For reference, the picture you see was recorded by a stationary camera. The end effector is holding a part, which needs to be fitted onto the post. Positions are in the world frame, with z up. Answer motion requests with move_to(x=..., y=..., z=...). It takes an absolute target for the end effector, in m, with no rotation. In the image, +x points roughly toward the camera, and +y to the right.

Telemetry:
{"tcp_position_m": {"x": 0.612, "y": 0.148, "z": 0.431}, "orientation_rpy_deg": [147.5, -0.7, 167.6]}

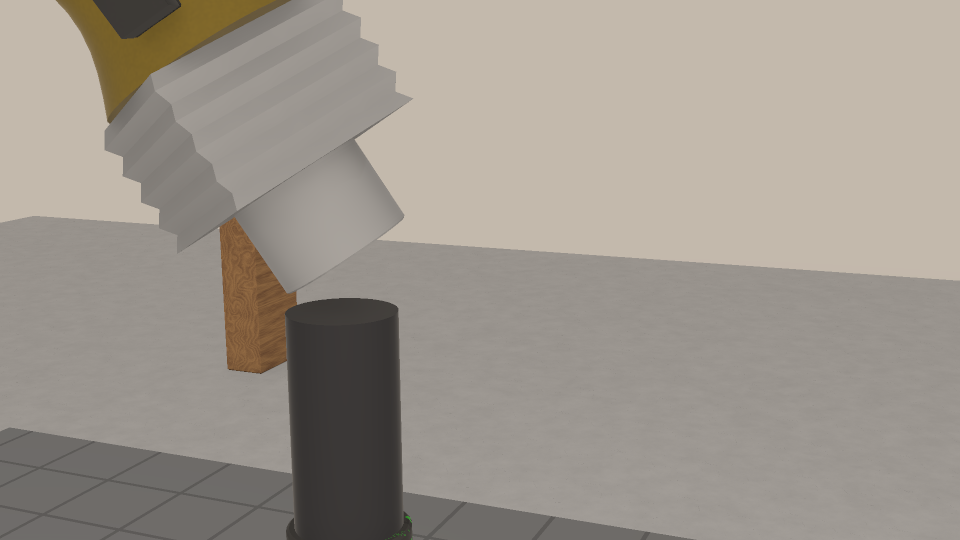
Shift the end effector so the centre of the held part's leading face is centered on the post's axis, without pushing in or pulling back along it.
move_to(x=0.618, y=0.147, z=0.431)
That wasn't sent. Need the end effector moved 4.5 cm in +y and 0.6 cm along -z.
move_to(x=0.612, y=0.193, z=0.425)
